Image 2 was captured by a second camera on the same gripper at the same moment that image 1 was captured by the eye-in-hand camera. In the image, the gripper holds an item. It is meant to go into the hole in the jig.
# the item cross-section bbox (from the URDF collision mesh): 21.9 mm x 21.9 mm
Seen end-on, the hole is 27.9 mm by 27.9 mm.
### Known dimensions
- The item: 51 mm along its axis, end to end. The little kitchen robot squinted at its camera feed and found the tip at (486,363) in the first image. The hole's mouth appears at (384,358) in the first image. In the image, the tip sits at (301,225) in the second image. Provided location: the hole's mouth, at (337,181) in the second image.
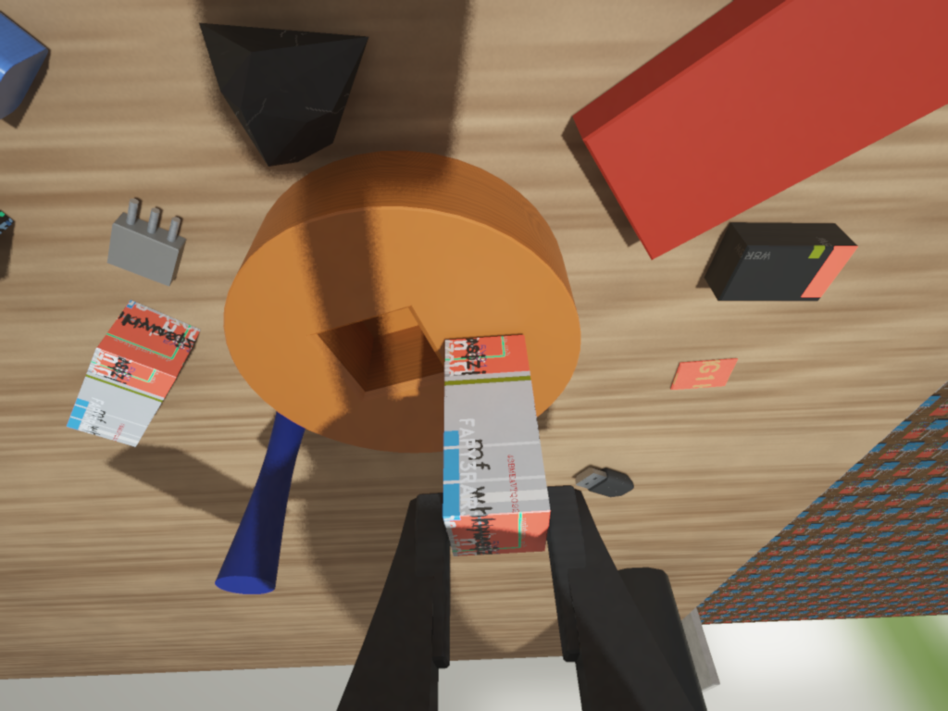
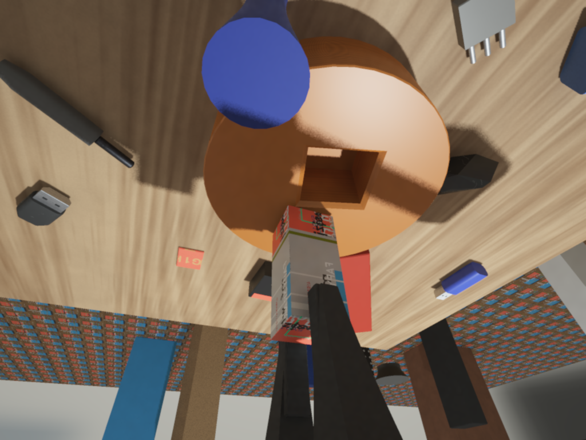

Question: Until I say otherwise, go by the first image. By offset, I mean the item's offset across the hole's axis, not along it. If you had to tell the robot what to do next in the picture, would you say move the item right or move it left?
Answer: I'd say move it left.
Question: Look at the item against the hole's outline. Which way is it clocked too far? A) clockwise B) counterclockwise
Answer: A
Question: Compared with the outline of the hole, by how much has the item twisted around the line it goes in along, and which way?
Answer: Clockwise, 15°.
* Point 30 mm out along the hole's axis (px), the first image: (372,448)
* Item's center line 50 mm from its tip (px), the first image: (497,531)
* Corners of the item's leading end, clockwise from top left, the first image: (445,339), (524,334), (523,384), (452,389)
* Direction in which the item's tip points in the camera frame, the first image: [-0.03, -0.73, 0.68]
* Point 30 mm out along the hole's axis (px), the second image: (348,237)
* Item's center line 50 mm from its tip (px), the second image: (308,329)
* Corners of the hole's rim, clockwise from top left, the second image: (308,150), (380,155), (361,206), (300,203)
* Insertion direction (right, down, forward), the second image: [-0.03, -0.73, 0.68]
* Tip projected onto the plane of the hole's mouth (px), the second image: (301,224)
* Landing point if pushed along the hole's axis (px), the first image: (486,360)
